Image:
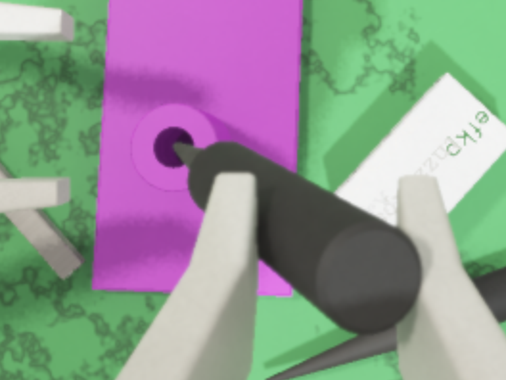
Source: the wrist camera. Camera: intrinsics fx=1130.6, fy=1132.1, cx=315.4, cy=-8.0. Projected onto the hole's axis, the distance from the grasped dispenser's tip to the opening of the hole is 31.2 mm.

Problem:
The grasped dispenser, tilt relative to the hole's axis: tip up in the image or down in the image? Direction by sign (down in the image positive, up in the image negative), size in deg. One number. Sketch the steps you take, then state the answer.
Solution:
Tip at [177, 146]
50 mm back along its center line: [233, 184]
If it were straight, that would be at [142, 144]
The difference has a component of 40.5 px down in the image
At about 5.59 px/mm, that's 40.5 / 5.59 = 7.2 mm
Its tail end leans asin(7.2 / 50) = 8° that way, so its tip points up in the image
So: -8
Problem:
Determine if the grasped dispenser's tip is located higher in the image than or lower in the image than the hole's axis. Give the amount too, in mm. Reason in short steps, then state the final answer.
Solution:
Tip at [177, 146], hole at [173, 147]
Gap along the axis ≈ 31.2 mm
Pushed straight in, it lands at [192, 147]
Its miss has a component of 0.2 px down in the image
Scale that way ≈ 4.02 px/mm
Offset = 0.2 / 4.02 = 0.0 mm
So: 0.0 mm
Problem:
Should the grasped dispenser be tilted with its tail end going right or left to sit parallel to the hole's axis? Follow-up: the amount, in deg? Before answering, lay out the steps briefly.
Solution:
Tip at [177, 146]
50 mm back along its center line: [233, 184]
If it were straight, that would be at [142, 144]
The difference has a component of 89.0 px right
At about 5.52 px/mm, that's 89.0 / 5.52 = 16.1 mm
Its tail end leans asin(16.1 / 50) = 19° that way, so its tip points left
So: 19 degrees left
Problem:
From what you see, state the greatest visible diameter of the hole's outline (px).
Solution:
42
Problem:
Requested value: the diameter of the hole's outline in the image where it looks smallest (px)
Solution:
41
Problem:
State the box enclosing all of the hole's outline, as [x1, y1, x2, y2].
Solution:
[153, 126, 194, 168]
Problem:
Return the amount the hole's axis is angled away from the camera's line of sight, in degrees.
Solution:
7
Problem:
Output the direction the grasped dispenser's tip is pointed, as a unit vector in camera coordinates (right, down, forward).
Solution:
[-0.32, -0.01, 0.95]
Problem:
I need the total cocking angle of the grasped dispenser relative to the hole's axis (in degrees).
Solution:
21
